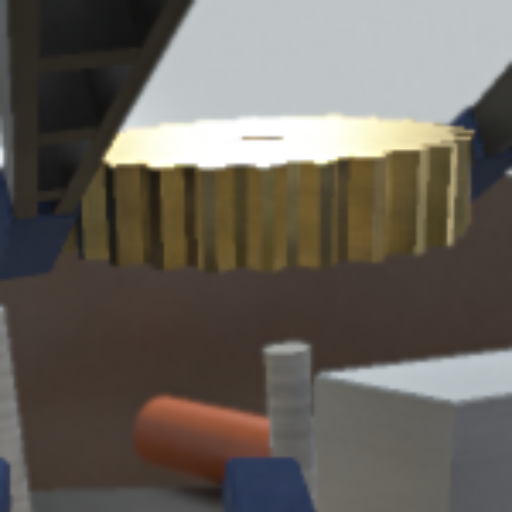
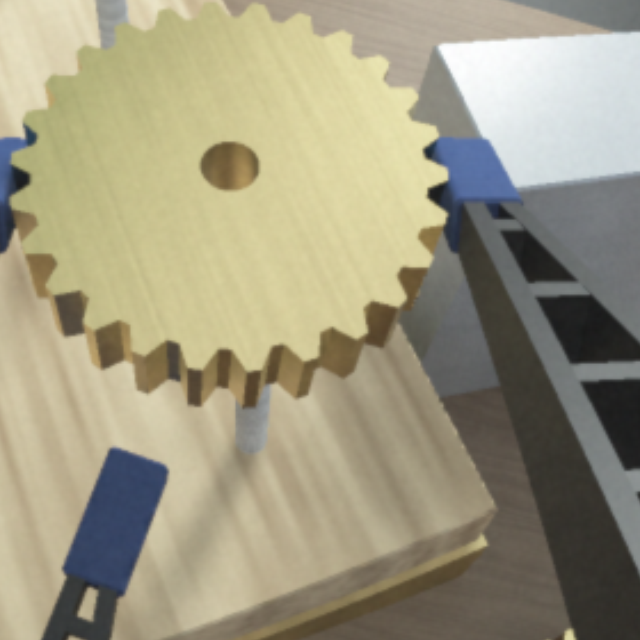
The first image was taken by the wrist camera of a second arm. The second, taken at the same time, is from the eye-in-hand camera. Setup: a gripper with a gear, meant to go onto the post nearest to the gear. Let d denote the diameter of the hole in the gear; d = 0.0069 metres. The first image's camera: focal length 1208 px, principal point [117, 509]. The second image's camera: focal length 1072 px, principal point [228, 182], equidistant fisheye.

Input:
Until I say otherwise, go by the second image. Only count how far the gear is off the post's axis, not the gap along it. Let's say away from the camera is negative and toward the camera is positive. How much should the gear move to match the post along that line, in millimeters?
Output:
-2.8 mm
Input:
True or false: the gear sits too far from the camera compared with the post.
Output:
False
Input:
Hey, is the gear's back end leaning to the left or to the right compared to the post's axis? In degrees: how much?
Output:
2° right
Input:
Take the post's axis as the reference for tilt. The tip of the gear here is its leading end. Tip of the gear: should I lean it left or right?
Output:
Right.
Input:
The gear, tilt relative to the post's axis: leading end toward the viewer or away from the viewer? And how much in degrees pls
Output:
4° away
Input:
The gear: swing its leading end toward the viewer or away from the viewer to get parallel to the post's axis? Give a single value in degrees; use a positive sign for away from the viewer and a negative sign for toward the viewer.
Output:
-4
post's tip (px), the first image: [286, 348]
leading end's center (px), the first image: [257, 230]
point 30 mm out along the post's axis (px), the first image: [273, 113]
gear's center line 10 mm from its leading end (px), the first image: [257, 147]
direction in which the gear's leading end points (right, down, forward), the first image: [0.05, 0.92, 0.38]
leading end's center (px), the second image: [227, 215]
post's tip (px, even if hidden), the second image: [258, 267]
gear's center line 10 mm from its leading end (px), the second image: [229, 170]
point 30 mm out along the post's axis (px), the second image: [264, 128]
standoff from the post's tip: 16.3 mm
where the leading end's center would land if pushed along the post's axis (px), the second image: [227, 283]
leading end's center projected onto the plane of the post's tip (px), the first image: [265, 357]
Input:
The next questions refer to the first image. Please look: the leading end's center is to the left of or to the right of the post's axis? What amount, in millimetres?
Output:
2.8 mm left
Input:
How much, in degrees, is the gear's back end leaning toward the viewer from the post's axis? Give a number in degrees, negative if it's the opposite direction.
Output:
3
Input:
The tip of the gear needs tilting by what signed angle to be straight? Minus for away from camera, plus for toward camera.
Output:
+3°
